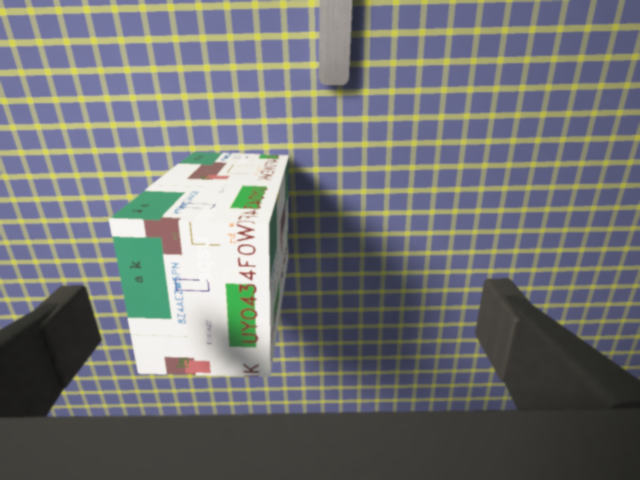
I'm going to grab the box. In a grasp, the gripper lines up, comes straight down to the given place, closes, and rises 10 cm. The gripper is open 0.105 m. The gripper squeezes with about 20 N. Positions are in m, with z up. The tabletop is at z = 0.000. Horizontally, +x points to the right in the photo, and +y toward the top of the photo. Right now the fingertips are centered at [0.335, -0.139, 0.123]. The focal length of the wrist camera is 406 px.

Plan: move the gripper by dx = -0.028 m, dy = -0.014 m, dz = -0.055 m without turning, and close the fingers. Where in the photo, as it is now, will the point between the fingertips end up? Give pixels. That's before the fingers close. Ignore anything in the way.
[229, 262]

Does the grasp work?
Yes
